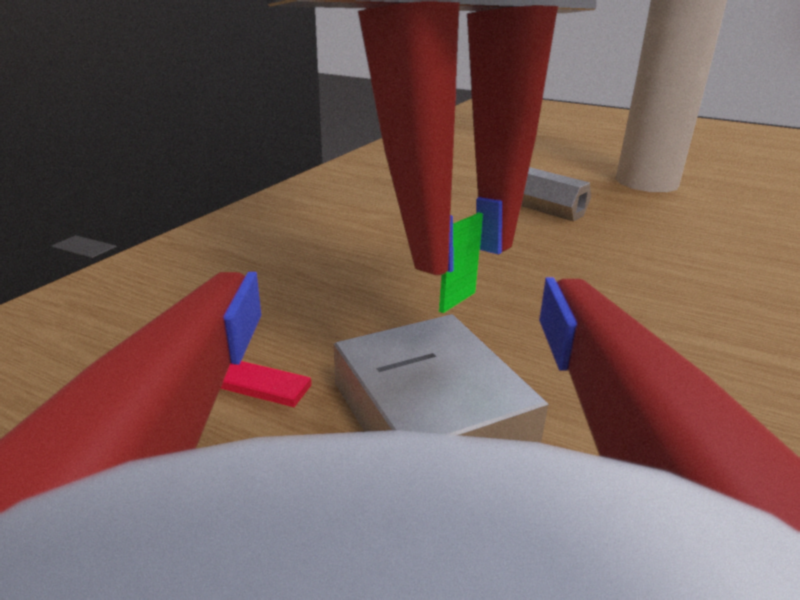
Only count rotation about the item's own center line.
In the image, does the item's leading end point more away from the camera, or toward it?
away
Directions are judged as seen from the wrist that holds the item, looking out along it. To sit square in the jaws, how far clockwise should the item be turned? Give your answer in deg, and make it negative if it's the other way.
13
